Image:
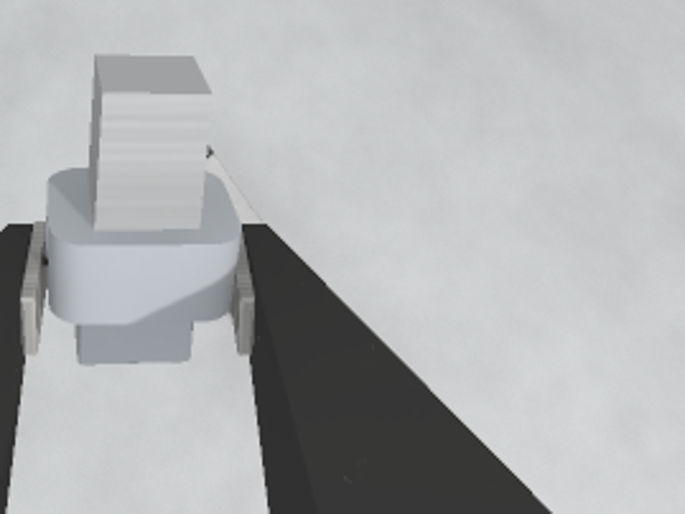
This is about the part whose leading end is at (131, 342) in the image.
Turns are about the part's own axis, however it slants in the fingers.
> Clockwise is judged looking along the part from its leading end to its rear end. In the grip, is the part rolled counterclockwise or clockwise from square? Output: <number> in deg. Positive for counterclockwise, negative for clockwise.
-7
